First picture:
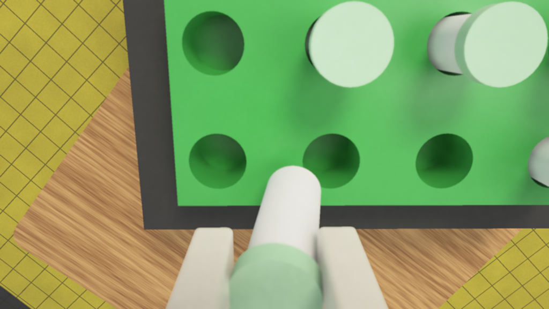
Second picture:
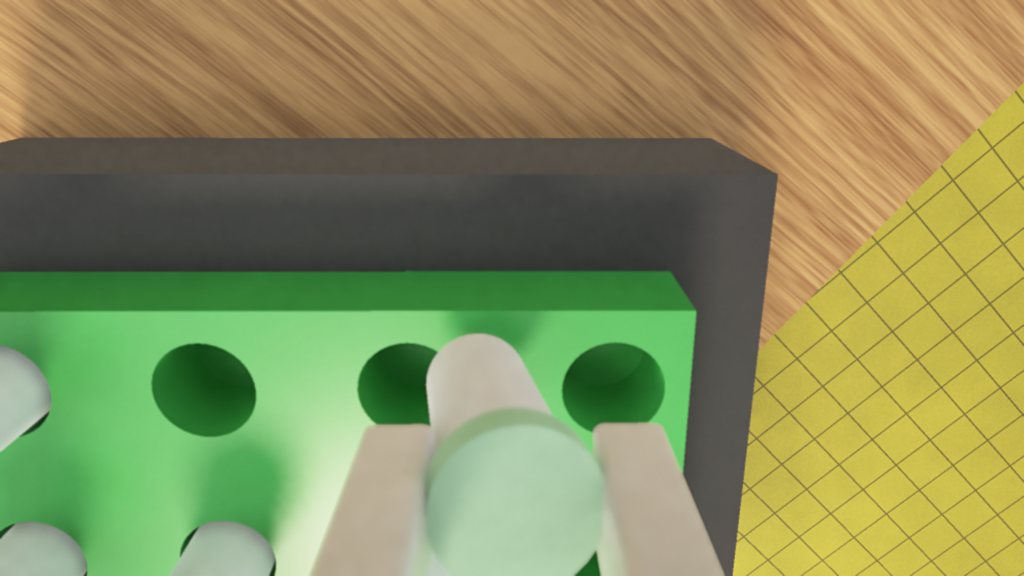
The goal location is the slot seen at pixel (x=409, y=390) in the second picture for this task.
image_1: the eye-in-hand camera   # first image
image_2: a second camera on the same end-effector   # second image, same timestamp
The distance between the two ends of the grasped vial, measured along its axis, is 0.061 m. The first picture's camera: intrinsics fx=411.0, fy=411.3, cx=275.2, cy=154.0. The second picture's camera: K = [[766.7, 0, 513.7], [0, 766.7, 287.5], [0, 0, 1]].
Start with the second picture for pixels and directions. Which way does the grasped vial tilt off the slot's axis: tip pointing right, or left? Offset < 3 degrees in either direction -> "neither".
left

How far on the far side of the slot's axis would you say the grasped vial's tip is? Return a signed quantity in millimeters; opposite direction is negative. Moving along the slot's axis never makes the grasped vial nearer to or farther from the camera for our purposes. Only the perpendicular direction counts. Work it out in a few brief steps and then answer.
The second picture: tip at (476, 380), slot at (409, 390)
The first picture: tip at (293, 189), slot at (331, 161)
Let g be the gap along the axis, d the offset away from the second picture's camera, and s the offset to the right in the second picture
s ≈ 14.3 mm
In the second picture it looks -5.5 mm out along the axis: 0.46 g + 0.89 d - 0.08 s = -5.5
In the first picture it looks 3.5 mm out along the axis: 0.32 g - 0.75 d - 0.58 s = 3.5
Solving: g = 11.5 mm, d = -10.8 mm
Final answer: -10.8

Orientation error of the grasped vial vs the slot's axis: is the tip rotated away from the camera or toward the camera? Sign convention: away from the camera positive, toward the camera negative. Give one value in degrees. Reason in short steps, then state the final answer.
Tip at (476, 380)
50 mm back along its center line: (508, 480)
If it were straight, that would be at (464, 523)
The difference has a component of 46.1 px toward the camera
At about 5.67 px/mm, that's 46.1 / 5.67 = 8.1 mm
Its back end leans asin(8.1 / 50) = 9° that way, so its tip points away from the camera
Final answer: 9
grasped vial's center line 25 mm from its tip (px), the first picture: (287, 224)
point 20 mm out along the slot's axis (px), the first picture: (338, 177)
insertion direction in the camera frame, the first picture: [-0.01, -0.27, 0.96]
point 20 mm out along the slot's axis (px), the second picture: (397, 433)
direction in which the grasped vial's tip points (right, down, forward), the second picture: [-0.14, -0.18, 0.97]
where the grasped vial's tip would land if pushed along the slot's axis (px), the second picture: (478, 358)
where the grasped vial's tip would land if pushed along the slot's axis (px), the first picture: (292, 179)
